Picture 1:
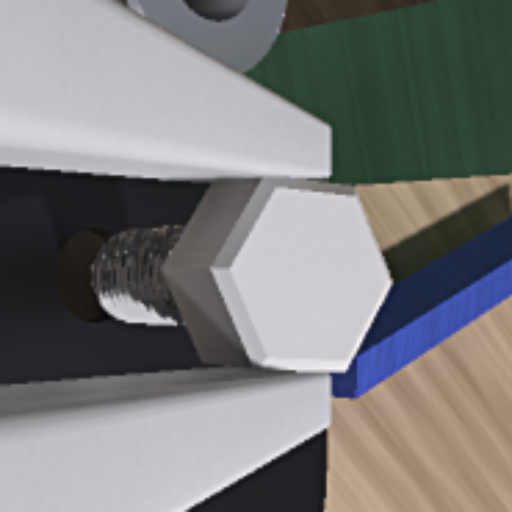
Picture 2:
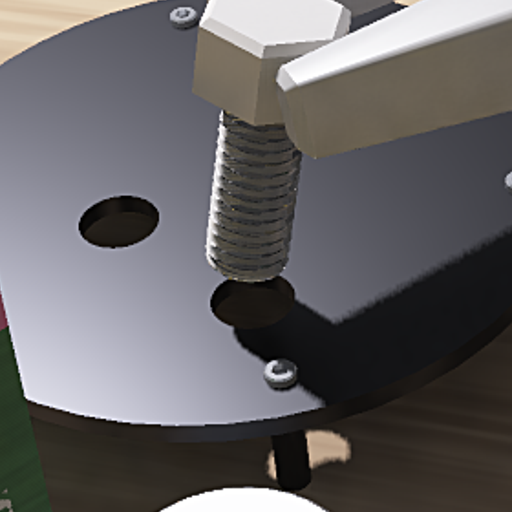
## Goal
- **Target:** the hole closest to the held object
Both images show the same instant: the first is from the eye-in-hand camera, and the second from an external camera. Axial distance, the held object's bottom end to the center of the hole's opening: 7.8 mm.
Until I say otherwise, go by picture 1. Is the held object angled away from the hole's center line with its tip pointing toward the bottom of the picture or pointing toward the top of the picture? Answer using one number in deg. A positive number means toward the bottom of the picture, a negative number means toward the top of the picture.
0
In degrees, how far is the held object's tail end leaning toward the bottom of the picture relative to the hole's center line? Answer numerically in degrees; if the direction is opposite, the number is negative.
0
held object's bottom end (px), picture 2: (246, 259)
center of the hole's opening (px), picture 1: (95, 275)
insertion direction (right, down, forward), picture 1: [-0.68, 0.00, 0.73]
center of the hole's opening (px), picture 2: (252, 299)
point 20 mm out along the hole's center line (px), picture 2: (237, 192)
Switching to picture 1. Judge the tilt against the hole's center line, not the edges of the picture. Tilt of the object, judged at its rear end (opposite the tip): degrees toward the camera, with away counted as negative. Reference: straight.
13°
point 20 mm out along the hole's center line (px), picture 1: (195, 275)
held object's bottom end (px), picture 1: (132, 276)
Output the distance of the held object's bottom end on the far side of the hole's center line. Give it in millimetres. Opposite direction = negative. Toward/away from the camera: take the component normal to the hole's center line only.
+0.1
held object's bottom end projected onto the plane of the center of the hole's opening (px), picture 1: (96, 276)
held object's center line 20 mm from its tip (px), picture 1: (210, 275)
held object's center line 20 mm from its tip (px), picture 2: (260, 141)
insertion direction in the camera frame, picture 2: [0.09, 0.79, 0.61]
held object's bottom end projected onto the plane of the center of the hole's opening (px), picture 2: (251, 299)
